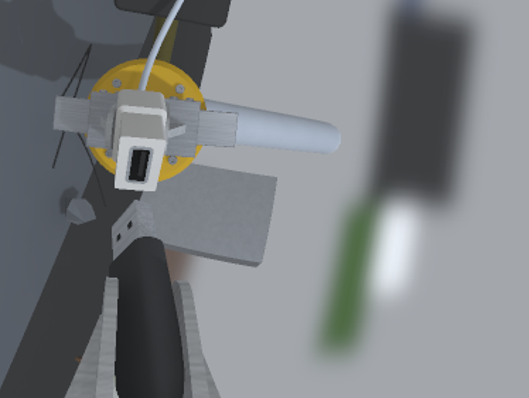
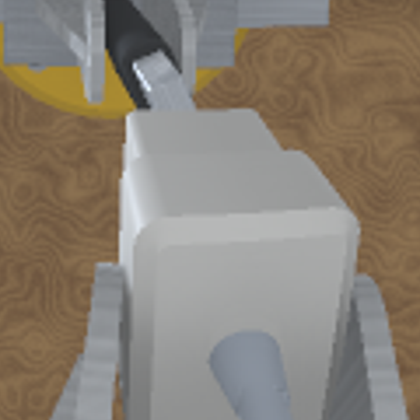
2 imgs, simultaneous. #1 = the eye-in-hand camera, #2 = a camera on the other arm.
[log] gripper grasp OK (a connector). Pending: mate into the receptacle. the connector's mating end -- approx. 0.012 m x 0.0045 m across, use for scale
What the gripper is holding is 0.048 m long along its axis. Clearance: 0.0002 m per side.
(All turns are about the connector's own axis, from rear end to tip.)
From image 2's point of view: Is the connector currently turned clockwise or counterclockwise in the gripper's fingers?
counterclockwise
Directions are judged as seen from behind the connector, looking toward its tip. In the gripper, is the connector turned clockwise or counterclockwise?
clockwise
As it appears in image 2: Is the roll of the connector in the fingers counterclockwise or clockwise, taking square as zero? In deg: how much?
counterclockwise, 23.5 deg
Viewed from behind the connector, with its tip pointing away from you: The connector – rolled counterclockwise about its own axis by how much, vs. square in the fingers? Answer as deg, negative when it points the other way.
-23.5
